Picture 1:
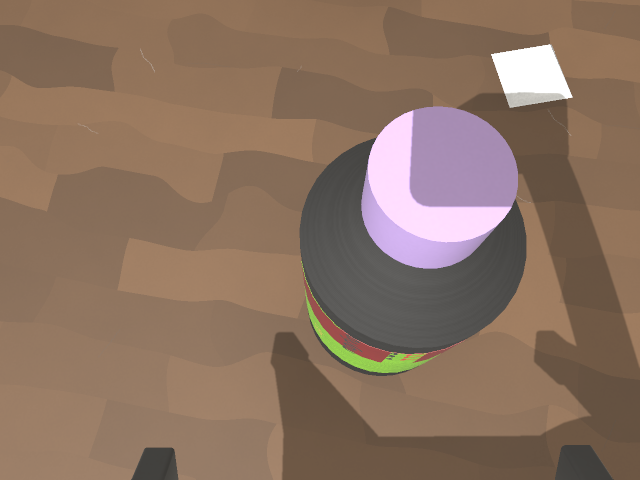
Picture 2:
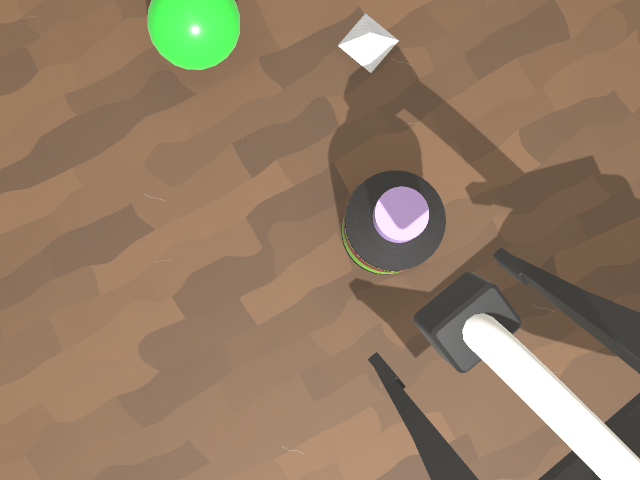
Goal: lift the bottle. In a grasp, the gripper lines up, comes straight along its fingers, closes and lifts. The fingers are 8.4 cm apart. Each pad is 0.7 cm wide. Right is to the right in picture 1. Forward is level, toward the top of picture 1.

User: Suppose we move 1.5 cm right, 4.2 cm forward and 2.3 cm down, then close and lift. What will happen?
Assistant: It's held firmly, and lifts cleanly.

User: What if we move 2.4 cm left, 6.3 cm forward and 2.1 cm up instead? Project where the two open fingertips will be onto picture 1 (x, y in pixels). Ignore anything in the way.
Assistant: [67, 163] and [445, 161]
